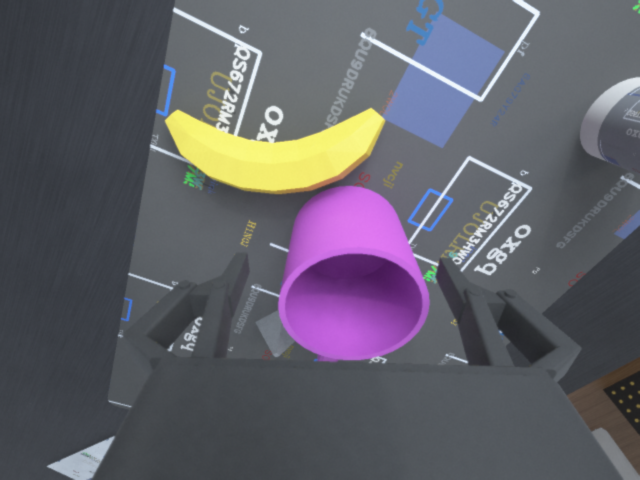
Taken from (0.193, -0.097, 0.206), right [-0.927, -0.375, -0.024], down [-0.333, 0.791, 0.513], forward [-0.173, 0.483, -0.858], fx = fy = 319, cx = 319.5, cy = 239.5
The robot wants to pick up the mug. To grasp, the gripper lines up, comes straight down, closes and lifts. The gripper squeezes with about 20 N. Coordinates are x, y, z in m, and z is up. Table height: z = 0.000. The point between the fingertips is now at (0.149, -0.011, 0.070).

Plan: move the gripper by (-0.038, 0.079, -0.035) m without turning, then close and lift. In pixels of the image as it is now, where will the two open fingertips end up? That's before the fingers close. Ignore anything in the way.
(278, 331) and (408, 334)

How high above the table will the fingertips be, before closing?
0.035 m

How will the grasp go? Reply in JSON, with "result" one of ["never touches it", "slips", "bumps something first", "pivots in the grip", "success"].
{"result": "success"}

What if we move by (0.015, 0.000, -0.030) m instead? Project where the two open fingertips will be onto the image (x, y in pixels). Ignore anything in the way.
(234, 225) and (400, 229)

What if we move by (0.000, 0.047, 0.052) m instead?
(196, 406) and (413, 413)

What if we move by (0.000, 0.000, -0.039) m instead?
(262, 227) and (419, 230)

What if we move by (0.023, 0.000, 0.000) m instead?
(205, 248) and (398, 253)

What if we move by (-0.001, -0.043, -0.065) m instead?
(291, 153) and (446, 156)

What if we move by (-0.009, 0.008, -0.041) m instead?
(272, 240) and (424, 243)

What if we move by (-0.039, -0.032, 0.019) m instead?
(343, 261) and (566, 267)
